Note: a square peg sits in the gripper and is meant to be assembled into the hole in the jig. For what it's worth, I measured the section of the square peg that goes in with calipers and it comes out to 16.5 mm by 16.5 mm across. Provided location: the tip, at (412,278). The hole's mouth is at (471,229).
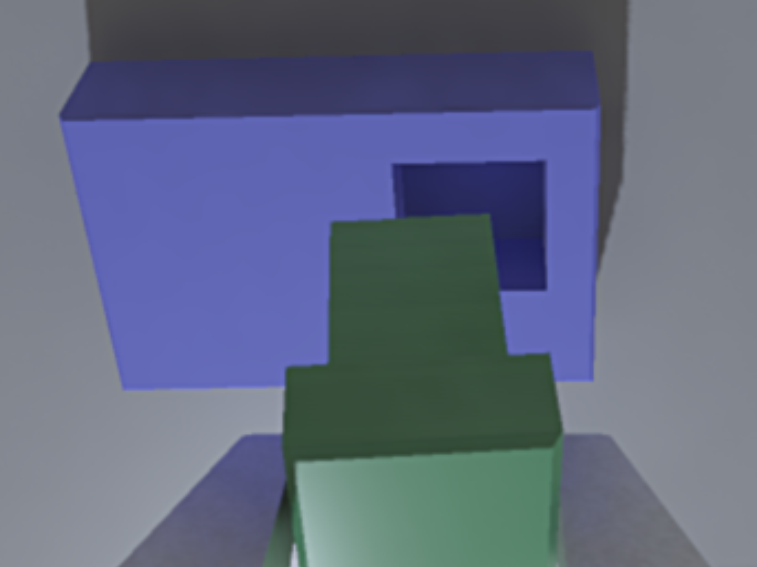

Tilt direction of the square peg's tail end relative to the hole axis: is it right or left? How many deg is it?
right, 5°
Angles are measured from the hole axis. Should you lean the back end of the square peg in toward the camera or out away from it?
toward
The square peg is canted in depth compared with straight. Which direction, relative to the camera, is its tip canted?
Toward the camera
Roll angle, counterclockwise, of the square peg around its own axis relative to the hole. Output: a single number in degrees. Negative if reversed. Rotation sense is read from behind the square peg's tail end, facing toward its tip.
-1
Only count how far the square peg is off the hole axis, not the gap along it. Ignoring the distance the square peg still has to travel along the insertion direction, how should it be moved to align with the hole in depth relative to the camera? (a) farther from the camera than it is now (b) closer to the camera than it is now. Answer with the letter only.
a
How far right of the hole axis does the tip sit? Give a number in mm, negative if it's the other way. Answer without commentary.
-6.5
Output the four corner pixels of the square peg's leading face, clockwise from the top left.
(329,219), (489,212), (488,333), (341,340)
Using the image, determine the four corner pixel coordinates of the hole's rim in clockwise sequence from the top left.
(391,163), (547,160), (547,290), (401,293)
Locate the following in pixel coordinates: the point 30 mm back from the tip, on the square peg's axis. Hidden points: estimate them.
(424,481)
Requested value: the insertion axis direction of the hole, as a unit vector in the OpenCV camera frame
[0.00, -0.59, 0.81]
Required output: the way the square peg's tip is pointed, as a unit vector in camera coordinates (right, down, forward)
[-0.08, -0.66, 0.75]
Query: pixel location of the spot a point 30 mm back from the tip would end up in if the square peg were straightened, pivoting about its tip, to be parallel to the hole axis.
(396,460)
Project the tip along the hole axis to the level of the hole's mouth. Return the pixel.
(421,176)
